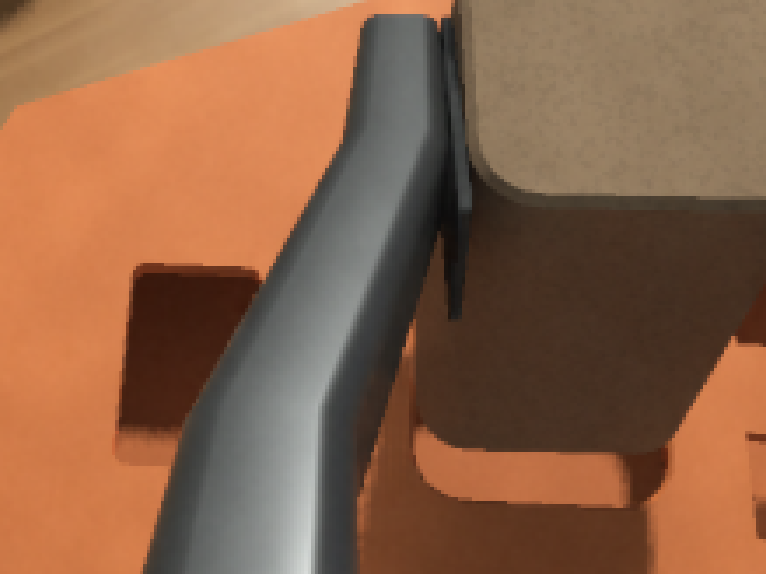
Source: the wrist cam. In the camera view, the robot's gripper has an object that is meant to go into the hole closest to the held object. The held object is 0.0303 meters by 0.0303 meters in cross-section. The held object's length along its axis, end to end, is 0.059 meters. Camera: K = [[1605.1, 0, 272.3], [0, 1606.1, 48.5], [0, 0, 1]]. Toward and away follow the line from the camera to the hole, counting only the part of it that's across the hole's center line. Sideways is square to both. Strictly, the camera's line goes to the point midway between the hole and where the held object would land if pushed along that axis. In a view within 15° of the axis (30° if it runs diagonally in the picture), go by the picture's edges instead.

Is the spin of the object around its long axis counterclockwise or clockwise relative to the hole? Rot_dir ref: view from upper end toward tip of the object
Counterclockwise
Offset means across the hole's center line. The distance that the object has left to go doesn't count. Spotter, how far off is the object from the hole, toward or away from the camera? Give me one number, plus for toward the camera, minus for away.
-1.1 mm
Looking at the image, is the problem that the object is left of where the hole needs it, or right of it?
It's left of it.
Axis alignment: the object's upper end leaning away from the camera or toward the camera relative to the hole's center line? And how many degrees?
Away, 1 degree
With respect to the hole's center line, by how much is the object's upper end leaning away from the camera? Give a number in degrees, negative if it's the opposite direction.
1
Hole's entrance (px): (538, 378)
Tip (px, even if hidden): (542, 329)
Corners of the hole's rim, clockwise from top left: (415, 259), (653, 270), (673, 508), (414, 495)
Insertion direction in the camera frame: [0.01, 0.53, 0.85]
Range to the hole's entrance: 20.5 cm
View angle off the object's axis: 25 degrees
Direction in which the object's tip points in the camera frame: [0.00, 0.55, 0.83]
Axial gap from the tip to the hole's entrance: 11.9 mm
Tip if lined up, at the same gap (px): (551, 342)
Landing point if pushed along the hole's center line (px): (529, 366)
